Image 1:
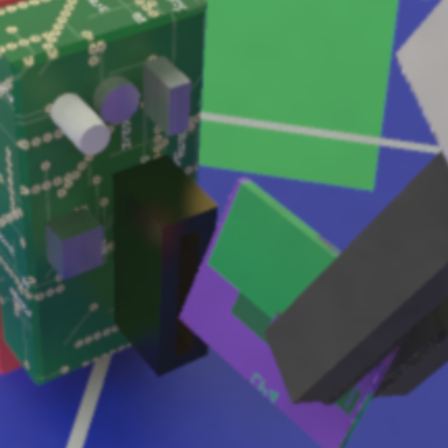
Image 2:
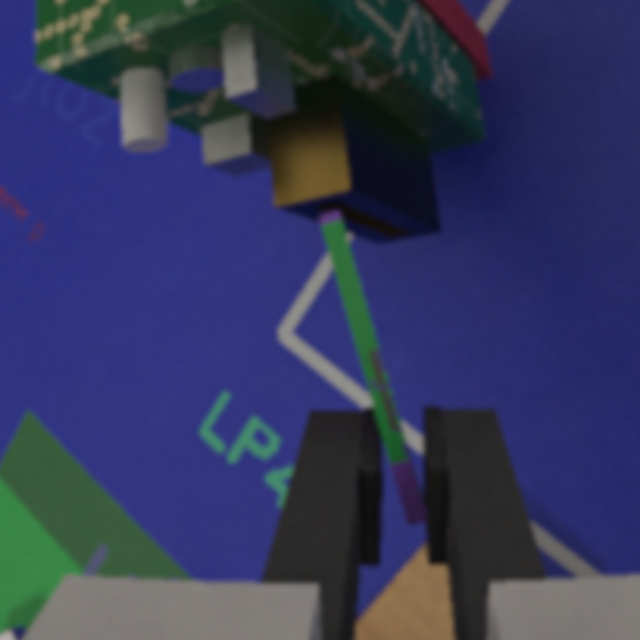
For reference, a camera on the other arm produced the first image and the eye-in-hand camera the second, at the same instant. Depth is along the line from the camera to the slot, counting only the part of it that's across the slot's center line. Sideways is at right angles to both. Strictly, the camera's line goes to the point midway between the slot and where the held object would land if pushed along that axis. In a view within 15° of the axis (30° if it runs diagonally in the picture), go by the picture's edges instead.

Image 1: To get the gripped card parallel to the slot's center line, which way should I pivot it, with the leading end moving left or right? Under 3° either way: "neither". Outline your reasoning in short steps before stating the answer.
Leading end at [211, 249]
30 mm back along its center line: [363, 378]
If it were straight, that would be at [339, 385]
The difference has a component of 23.3 px right
At about 7.72 px/mm, that's 23.3 / 7.72 = 3.0 mm
Its tail end leans asin(3.0 / 30) = 6° that way, so its leading end points left
Answer: right
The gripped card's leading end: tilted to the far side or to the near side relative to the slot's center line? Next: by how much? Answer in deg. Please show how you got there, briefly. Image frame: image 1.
If it were straight, the gripped card would be seen about 53° from end-on
It's seen about 61° from end-on
Its tail end leans 61 - 53 = 8° to the far side, so its leading end points to the near side
Answer: 8° to the near side
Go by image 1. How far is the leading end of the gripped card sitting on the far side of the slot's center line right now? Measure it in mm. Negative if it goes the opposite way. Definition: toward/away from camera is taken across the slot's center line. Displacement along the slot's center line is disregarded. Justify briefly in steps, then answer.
Image 1: leading end at [211, 249], slot at [186, 295]
Image 2: leading end at [337, 237], slot at [367, 221]
Let g be the gap along the axis, d the offset away from image 1's camera, and s the offset to the right in image 1
s ≈ 7.2 mm
In image 1 it looks -2.5 mm out along the axis: 0.81 g + 0.59 d - 0.01 s = -2.5
In image 2 it looks -3.6 mm across the axis (right is positive): 0.8 d + 0.6 s = -3.6
Solving: g = 4.2 mm, d = -9.9 mm
Answer: -9.9
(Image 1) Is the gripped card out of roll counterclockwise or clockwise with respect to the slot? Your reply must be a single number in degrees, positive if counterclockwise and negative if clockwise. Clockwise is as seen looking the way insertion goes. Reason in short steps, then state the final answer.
Across its leading end, its midline runs from [183, 316] to [241, 177]
Matched to the slot, that would run from [204, 307] to [218, 186]
So it's rolled about 21° clockwise
Answer: -21
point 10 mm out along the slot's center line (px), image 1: [223, 337]
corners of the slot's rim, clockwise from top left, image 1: [179, 236], [199, 228], [192, 349], [174, 357]
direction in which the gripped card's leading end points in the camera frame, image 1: [-0.66, -0.60, 0.45]
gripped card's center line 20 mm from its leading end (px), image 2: [386, 407]
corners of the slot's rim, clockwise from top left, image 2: [310, 206], [336, 200], [414, 233], [391, 237]
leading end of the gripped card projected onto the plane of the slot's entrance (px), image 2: [333, 202]
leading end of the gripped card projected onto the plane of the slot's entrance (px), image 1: [195, 233]
